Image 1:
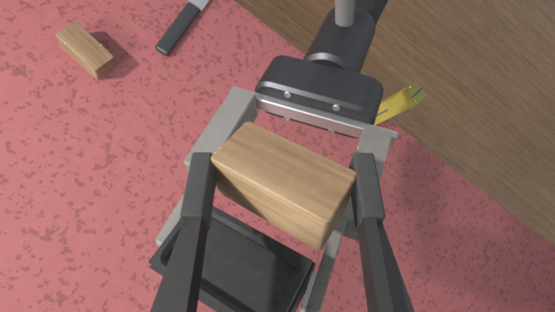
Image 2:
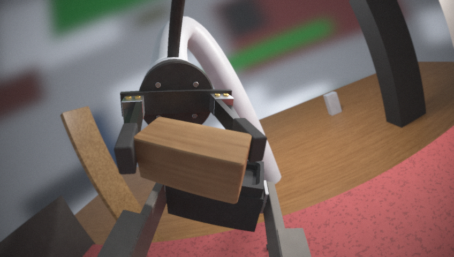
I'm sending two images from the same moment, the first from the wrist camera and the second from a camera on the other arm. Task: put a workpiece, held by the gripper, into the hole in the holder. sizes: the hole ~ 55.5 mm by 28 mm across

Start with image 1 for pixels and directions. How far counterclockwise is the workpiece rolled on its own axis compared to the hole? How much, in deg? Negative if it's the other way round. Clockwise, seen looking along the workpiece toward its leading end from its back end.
-3
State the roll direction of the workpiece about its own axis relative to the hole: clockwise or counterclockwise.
Clockwise
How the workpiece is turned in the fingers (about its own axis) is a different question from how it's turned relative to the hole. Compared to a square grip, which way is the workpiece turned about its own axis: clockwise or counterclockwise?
Clockwise
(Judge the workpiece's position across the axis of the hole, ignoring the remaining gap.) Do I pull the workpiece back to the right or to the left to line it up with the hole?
left
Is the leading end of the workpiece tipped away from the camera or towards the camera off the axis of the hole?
Towards
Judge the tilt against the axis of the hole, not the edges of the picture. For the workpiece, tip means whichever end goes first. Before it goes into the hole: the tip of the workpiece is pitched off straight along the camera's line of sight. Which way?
Toward the lens
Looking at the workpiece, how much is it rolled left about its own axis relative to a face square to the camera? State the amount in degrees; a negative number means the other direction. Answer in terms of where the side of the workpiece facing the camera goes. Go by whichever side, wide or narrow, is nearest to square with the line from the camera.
30
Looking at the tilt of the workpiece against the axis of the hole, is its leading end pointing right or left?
Left
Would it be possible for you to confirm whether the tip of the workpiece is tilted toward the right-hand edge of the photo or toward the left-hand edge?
It is tilted toward the left-hand edge.
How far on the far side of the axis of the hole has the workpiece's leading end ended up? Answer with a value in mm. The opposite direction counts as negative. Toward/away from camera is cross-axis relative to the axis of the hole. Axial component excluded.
16.5
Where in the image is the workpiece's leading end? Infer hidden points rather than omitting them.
[281, 198]
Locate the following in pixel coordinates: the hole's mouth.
[229, 261]
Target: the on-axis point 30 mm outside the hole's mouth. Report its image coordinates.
[215, 240]
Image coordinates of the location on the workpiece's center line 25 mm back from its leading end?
[282, 165]
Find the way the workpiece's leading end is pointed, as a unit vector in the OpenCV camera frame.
[-0.01, 0.64, 0.77]
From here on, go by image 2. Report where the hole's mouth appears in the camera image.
[219, 166]
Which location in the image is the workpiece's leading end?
[193, 175]
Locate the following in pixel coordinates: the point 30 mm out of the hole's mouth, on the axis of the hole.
[222, 127]
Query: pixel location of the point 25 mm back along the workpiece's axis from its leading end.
[192, 136]
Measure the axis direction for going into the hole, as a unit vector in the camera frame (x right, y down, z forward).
[-0.10, 0.94, 0.34]
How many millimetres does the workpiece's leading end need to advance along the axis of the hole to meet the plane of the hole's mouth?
11.6 mm
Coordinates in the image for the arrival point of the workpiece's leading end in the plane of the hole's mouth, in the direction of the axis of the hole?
[192, 191]
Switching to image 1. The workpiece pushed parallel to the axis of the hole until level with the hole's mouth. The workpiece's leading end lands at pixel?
[282, 208]
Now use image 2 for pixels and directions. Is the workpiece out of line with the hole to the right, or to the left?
left
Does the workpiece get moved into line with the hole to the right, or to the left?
right
